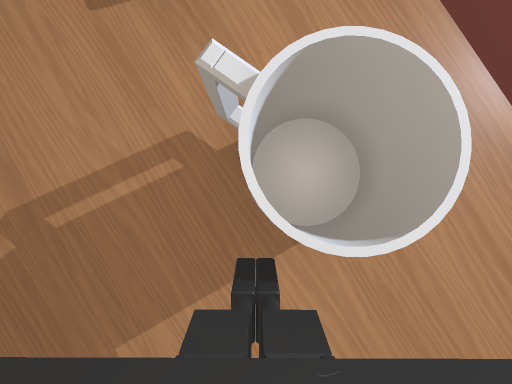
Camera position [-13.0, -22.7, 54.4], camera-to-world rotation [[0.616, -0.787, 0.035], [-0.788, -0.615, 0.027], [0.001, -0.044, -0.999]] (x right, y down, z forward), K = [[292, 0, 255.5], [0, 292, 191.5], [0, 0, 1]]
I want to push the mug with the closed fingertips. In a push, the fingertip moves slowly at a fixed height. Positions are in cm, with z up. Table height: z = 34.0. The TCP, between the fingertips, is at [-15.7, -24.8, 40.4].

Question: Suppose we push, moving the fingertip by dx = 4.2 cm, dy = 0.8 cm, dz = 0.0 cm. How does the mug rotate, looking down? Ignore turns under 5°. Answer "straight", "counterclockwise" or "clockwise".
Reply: straight

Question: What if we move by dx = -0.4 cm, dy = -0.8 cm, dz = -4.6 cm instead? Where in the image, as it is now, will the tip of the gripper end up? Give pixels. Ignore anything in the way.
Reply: [261, 273]

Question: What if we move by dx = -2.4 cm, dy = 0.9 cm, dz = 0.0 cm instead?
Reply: [208, 308]
